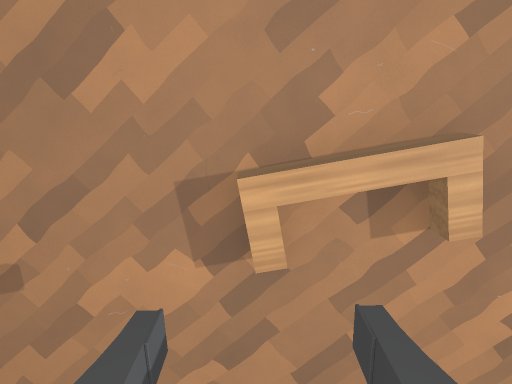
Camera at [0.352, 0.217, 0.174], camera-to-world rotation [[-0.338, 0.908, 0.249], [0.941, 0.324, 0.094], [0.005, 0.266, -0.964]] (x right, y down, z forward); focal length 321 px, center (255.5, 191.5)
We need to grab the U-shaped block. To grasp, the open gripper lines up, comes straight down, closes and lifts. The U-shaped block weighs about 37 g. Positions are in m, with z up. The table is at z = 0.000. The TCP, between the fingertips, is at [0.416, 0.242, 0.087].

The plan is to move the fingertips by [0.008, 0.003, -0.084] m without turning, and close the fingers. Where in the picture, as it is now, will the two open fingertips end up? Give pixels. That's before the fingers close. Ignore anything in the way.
[206, 243] and [309, 240]

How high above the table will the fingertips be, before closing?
0.003 m

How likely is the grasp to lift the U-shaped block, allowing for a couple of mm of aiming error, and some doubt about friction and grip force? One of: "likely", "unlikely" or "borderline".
likely

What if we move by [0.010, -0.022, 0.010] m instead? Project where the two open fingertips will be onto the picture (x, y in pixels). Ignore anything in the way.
[76, 358] and [281, 353]

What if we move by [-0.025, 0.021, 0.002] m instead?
[254, 287] and [454, 282]
